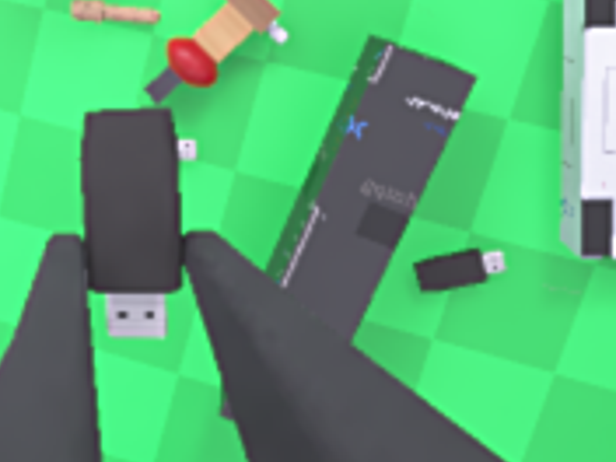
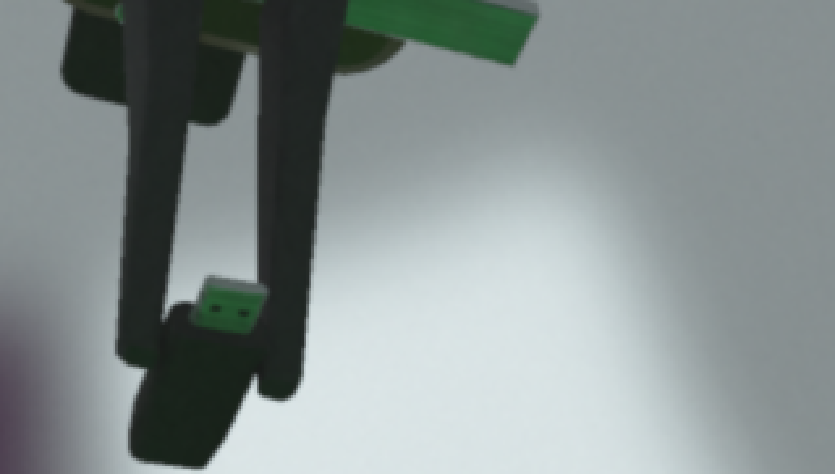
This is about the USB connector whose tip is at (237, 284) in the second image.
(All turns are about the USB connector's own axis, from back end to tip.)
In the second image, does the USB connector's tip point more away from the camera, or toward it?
toward
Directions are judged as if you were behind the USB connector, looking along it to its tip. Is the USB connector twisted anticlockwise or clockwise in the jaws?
clockwise
